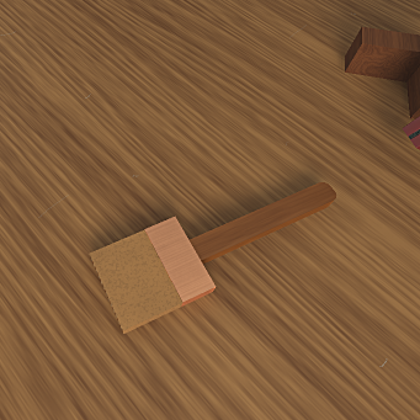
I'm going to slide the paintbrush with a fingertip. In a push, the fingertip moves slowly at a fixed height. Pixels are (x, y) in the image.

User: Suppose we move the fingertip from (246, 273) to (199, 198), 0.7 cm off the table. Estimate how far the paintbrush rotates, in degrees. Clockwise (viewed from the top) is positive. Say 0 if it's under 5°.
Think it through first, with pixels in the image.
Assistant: In the image, it goes mostly up.
The center of mass is at (194, 252).
The push's line passes right of the center of mass.
Pushing up, right of the center of mass, turns it counterclockwise.
Answer: -37
